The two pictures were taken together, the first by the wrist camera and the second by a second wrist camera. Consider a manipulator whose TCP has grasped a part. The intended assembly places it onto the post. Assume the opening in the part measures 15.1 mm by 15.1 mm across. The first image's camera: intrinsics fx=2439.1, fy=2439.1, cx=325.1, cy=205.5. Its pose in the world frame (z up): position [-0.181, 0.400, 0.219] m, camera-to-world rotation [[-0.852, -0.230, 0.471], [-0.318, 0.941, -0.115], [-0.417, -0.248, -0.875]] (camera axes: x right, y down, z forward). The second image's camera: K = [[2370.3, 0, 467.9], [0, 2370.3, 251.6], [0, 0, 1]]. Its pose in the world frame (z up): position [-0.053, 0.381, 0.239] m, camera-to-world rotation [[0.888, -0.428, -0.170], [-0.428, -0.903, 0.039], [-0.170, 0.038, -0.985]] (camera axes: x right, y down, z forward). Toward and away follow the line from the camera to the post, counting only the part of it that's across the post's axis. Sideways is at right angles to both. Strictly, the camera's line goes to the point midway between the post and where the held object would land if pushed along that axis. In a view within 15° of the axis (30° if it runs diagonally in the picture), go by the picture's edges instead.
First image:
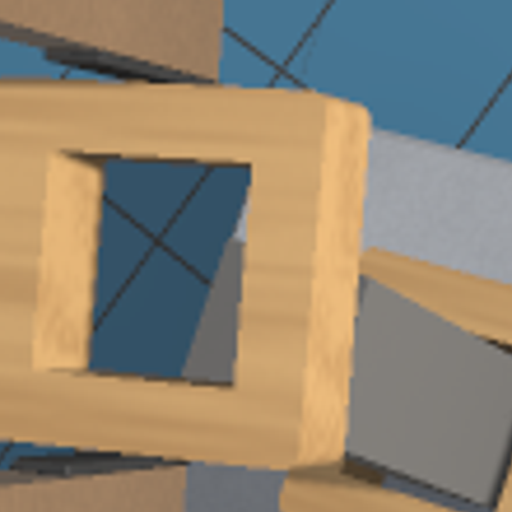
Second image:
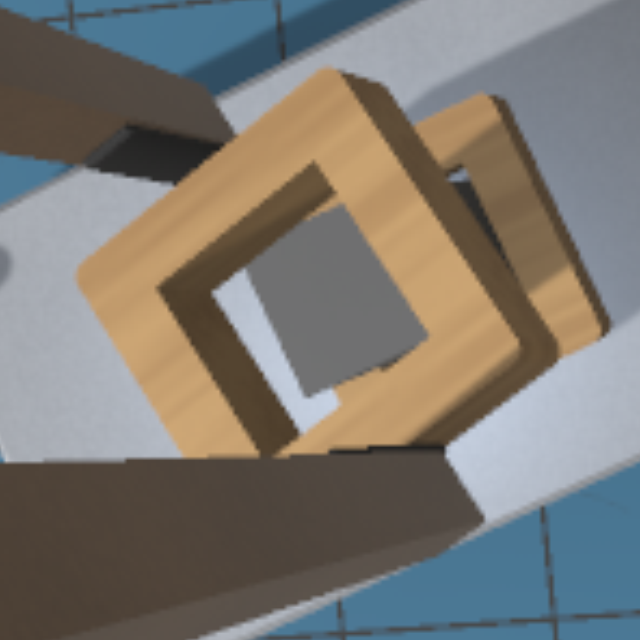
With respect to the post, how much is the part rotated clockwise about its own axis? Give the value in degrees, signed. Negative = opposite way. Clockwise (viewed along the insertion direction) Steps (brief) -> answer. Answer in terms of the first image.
Across its leading end, its midline runs from (178, 448) to (207, 96)
Matched to the post, that would run from (148, 442) to (237, 100)
So it's rolled about 11° counterclockwise
=> -11

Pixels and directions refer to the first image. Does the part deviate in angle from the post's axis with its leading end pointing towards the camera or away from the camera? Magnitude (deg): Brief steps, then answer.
Leading end at (193, 271)
10 mm back along its center line: (133, 267)
If it were straight, that would be at (124, 238)
The difference has a component of 18.7 px towards the camera
At about 12.58 px/mm, that's 18.7 / 12.58 = 1.5 mm
Its tail end leans asin(1.5 / 10) = 9° that way, so its leading end points away from the camera
=> 9° away

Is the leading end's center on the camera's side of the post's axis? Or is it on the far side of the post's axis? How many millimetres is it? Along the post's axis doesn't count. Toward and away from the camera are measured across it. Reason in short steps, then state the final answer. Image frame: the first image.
The first image: leading end at (193, 271), post at (271, 336)
The second image: leading end at (341, 315), post at (341, 292)
Let g be the gap along the axis, d the offset away from the first image's camera, and s the offset downward in the first image
s ≈ -1.8 mm
In the first image it looks 6.9 mm out along the axis: 0.48 g + 0.88 d + 0.01 s = 6.9
In the second image it looks 0.4 mm out along the axis: 0.23 g - 0.97 d + 0.07 s = 0.4
Solving: g = 10.7 mm, d = 2.0 mm
=> 2.0 mm to the far side

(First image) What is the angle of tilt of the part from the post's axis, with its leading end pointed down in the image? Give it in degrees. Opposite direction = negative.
-8

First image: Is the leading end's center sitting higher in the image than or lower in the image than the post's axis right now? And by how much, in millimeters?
1.8 mm higher

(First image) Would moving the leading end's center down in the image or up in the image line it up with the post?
Down
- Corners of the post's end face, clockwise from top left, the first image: (228, 237), (370, 277), (316, 439), (174, 393)
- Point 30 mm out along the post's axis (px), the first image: (65, 241)
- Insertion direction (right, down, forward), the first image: [0.42, 0.25, 0.87]
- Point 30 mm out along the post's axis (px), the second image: (238, 317)
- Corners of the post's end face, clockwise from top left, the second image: (237, 254), (378, 184), (447, 331), (305, 398)
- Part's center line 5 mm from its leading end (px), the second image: (313, 313)
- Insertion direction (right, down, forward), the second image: [0.17, -0.04, 0.98]
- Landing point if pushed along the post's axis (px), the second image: (372, 306)
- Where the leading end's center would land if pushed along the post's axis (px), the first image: (260, 304)

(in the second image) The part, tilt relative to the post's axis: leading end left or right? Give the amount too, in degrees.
11° right

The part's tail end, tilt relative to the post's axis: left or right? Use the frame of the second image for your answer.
Left
